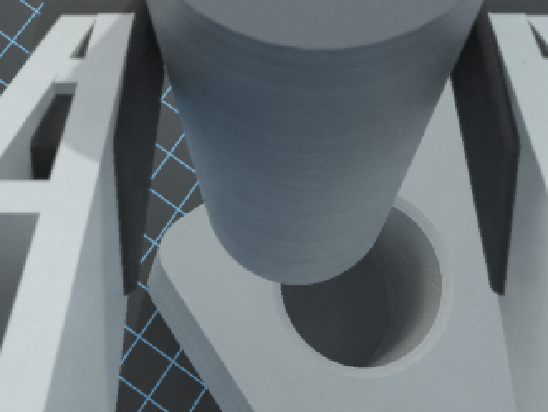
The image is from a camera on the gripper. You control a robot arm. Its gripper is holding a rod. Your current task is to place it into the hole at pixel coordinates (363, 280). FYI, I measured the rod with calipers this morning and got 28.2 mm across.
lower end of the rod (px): (296, 189)
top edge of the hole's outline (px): (361, 196)
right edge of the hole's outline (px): (444, 281)
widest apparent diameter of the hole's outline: 172 px
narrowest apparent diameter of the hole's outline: 160 px
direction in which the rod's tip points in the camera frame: [0.00, 0.39, 0.92]
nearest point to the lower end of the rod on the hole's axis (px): (449, 227)
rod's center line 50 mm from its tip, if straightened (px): (356, 115)

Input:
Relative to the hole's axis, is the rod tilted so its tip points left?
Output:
no

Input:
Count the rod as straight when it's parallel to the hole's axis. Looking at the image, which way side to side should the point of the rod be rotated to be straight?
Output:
Left

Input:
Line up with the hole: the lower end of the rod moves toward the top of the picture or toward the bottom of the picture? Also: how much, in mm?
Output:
down, 5 mm

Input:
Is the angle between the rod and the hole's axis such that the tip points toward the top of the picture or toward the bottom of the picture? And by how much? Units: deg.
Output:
down, 1°

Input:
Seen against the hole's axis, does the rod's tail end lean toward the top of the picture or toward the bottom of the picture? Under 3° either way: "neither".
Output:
neither

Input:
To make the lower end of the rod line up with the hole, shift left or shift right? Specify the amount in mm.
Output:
right, 24 mm

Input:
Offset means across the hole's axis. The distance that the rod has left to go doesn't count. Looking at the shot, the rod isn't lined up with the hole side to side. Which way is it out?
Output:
Left
